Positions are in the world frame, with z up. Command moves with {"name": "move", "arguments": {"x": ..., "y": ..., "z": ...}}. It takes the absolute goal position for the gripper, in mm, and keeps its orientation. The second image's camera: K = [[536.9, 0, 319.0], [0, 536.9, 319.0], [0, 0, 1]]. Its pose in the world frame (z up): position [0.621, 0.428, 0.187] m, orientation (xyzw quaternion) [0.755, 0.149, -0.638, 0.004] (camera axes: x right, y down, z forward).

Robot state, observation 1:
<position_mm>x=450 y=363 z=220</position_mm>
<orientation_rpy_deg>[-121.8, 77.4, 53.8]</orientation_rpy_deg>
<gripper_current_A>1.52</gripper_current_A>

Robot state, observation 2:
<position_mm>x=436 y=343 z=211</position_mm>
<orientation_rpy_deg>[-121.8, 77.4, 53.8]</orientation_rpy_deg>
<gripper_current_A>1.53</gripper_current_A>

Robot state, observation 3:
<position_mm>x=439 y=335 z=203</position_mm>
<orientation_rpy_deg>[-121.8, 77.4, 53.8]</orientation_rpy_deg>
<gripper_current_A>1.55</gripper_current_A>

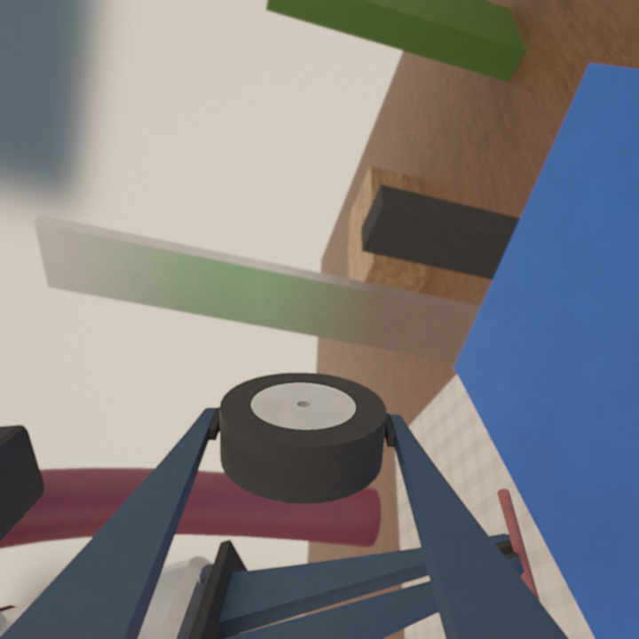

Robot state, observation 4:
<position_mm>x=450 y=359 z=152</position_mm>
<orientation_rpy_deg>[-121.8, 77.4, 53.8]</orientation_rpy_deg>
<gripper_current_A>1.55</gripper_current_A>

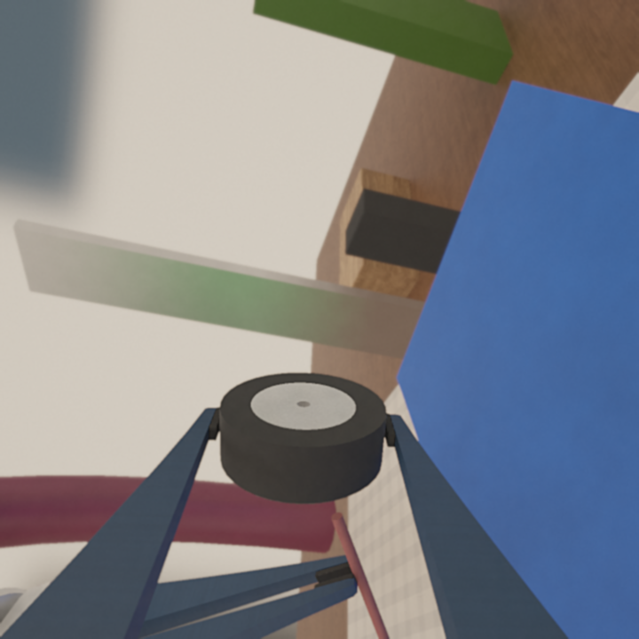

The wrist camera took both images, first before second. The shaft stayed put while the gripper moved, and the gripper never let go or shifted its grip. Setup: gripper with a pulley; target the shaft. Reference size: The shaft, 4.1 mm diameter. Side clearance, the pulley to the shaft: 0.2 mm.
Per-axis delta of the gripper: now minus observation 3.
x=11 y=24 z=-51
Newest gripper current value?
1.55 A
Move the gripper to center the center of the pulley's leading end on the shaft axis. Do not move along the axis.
{"name": "move", "arguments": {"x": 450, "y": 361, "z": 149}}
